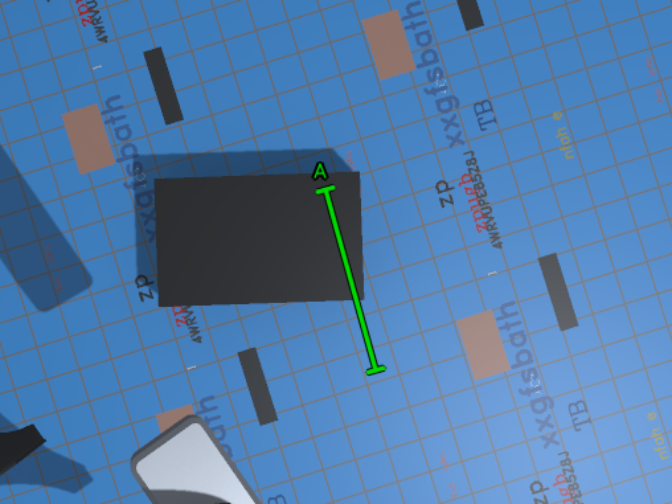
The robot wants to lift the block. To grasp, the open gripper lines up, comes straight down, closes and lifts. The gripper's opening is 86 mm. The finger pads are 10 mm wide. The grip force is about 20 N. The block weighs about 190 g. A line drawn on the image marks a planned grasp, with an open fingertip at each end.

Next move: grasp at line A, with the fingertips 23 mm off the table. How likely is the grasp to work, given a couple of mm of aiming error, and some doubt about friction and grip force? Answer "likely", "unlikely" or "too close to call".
unlikely
